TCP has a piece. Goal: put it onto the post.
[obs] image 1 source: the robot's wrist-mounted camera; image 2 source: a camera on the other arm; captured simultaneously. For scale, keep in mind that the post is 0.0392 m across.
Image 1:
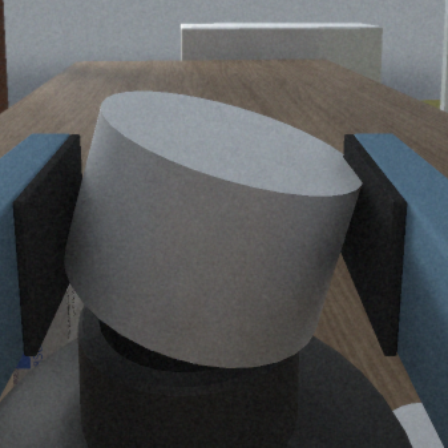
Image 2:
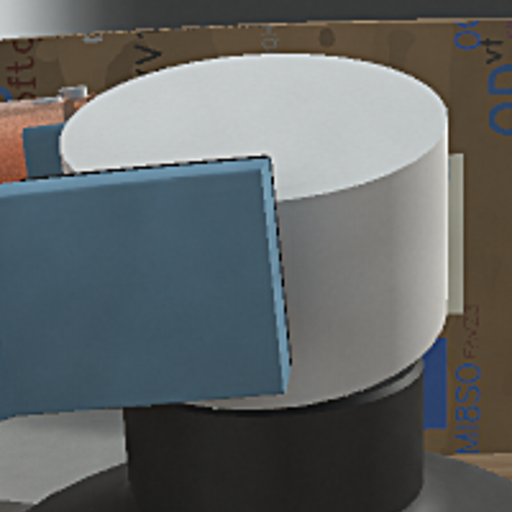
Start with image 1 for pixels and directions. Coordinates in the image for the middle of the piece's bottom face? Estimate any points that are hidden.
(193, 269)

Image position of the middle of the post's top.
(190, 305)

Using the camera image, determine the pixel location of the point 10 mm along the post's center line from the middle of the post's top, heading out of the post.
(189, 253)

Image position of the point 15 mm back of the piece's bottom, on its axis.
(215, 191)

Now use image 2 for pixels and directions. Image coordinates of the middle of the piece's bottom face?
(267, 307)

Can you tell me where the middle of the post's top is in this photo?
(271, 358)

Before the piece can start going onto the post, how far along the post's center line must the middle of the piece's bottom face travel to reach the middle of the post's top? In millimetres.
7.0 mm

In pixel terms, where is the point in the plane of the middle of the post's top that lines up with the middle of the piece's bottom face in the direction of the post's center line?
(269, 359)

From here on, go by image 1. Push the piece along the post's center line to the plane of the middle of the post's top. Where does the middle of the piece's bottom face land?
(193, 306)

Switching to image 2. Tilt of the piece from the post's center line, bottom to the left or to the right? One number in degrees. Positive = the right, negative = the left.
2

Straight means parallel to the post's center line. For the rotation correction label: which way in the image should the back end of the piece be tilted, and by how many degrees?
Right, 2°

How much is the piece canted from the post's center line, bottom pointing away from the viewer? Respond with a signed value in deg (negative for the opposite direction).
15

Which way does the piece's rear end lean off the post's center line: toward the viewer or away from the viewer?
toward

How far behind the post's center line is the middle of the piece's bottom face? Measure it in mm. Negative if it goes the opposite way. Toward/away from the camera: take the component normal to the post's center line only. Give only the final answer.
-0.5

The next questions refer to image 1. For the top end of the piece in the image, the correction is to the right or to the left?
left
